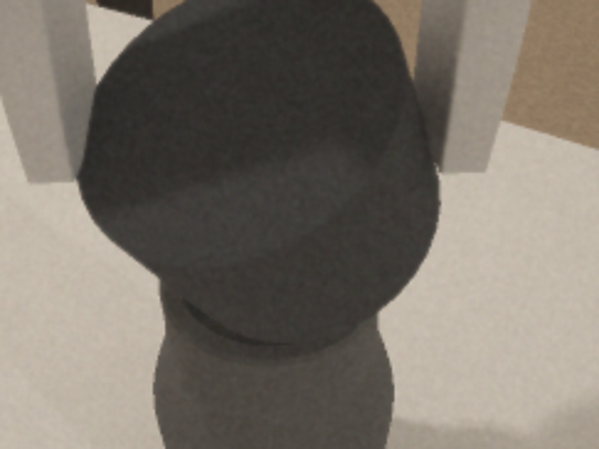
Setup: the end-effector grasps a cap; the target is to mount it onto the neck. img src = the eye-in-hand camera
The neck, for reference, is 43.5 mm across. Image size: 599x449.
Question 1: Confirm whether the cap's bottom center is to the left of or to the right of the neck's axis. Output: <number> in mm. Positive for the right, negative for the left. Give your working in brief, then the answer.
Bottom at (300, 207), neck at (270, 274)
Gap along the axis ≈ 20.2 mm
Pushed straight on, it lands at (298, 289)
Its miss has a component of 28.3 px to the right
Scale that way ≈ 5.25 px/mm
Offset = 28.3 / 5.25 = 5.4 mm
So: 5.4
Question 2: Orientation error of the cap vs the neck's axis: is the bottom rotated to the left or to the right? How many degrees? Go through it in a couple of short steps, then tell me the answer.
Bottom at (300, 207)
30 mm back along its center line: (229, 102)
If it were straight, that would be at (303, 43)
The difference has a component of 72.0 px to the left
At about 7.26 px/mm, that's 72.0 / 7.26 = 9.9 mm
Its rear end leans asin(9.9 / 30) = 19° that way, so its bottom points to the right
So: Right, 19°
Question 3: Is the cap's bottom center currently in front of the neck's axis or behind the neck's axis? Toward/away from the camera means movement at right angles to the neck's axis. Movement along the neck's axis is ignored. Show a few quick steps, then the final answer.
Bottom at (300, 207), neck at (270, 274)
Gap along the axis ≈ 20.2 mm
Pushed straight on, it lands at (298, 289)
Its miss has a component of 15.5 px toward the viewer
Scale that way ≈ 3.73 px/mm
Offset = 15.5 / 3.73 = 4.2 mm
So: In front
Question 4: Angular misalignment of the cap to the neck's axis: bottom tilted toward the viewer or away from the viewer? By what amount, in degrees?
Away, 22°
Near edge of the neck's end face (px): (268, 359)
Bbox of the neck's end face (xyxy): [163, 207, 378, 359]
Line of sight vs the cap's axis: 33°
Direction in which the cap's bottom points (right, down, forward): [0.29, 0.57, 0.77]
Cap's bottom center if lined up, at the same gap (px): (268, 192)
